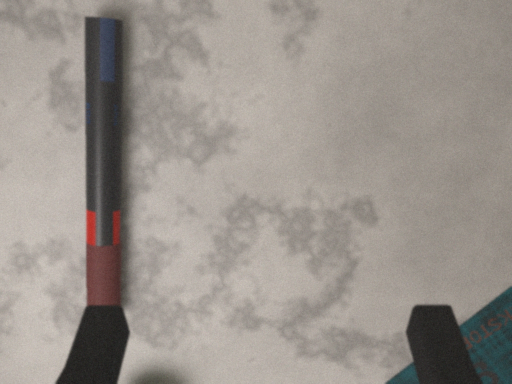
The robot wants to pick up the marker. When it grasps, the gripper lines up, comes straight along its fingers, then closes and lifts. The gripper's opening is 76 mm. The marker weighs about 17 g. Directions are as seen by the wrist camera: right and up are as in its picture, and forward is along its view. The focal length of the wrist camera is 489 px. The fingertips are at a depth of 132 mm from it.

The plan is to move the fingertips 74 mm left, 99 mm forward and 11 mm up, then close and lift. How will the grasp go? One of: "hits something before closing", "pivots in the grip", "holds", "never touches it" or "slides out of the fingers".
holds

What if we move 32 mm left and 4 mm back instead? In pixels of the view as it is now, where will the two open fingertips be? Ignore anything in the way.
[1, 322] and [289, 322]

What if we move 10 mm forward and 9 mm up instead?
[135, 279] and [396, 278]

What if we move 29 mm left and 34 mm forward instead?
[67, 293] and [290, 293]
